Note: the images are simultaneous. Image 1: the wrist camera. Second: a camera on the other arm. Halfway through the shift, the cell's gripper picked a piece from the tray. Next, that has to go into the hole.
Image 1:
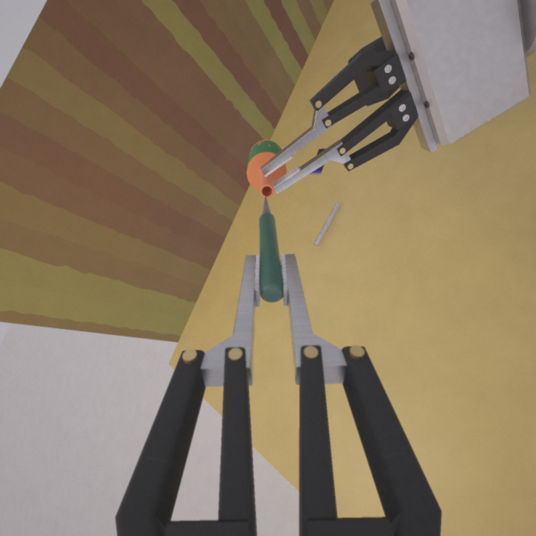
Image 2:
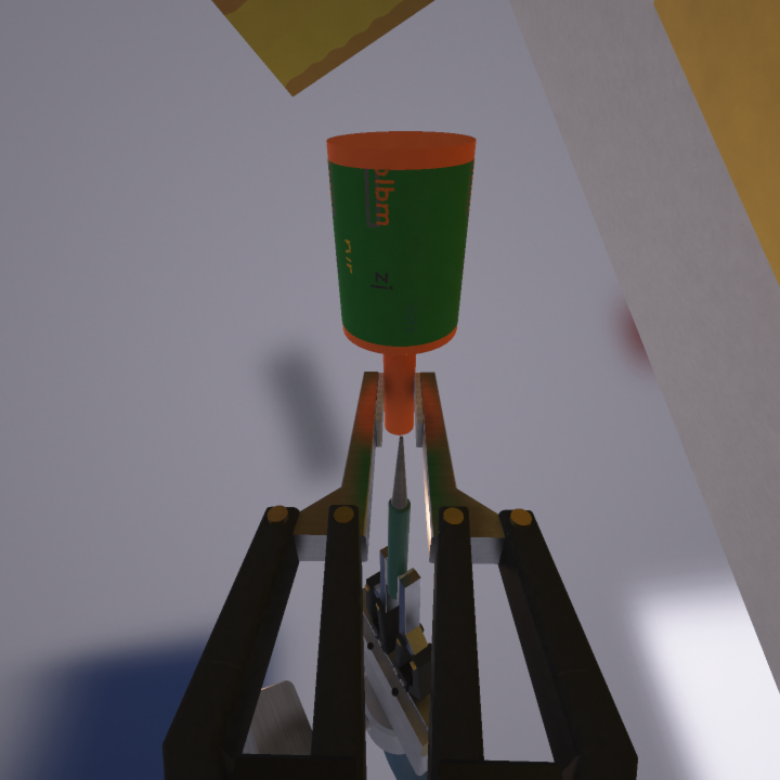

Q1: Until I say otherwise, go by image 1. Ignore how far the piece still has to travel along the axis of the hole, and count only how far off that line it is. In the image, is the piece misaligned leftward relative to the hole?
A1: Yes

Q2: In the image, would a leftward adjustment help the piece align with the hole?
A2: No

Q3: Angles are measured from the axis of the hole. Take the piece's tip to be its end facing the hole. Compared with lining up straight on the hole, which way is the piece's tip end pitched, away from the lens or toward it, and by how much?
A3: Away from the lens, 2°

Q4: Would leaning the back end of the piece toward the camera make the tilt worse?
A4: Yes

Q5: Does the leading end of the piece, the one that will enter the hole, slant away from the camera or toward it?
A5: away

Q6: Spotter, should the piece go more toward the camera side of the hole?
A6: Yes

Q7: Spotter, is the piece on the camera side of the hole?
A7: No

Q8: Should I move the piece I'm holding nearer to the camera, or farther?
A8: I should move it nearer.
